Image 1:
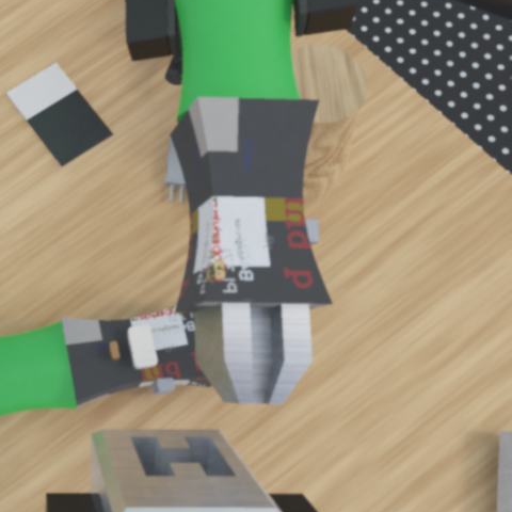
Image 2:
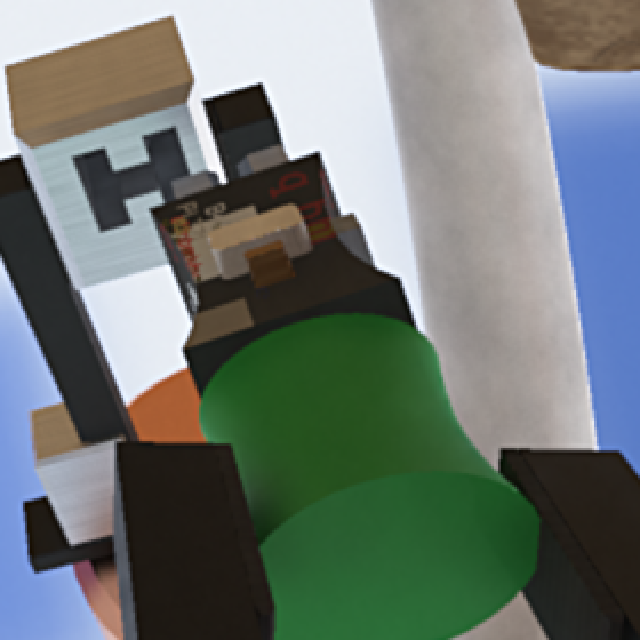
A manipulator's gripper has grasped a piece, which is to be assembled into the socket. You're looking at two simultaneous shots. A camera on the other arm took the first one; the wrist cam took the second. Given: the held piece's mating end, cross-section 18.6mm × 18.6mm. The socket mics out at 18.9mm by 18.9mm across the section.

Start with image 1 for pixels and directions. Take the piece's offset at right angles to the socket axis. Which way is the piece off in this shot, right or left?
It's off to the right.
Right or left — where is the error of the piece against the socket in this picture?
Right
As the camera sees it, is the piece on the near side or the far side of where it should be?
the far side
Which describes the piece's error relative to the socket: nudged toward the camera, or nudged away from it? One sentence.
It's nudged away from the camera.
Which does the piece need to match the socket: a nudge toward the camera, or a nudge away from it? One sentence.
It needs a nudge toward the camera.
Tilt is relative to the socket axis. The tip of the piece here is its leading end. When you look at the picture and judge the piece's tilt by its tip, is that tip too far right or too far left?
The tip is too far right.
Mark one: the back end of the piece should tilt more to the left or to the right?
right
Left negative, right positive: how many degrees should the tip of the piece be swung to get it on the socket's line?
-5°
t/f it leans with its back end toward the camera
false
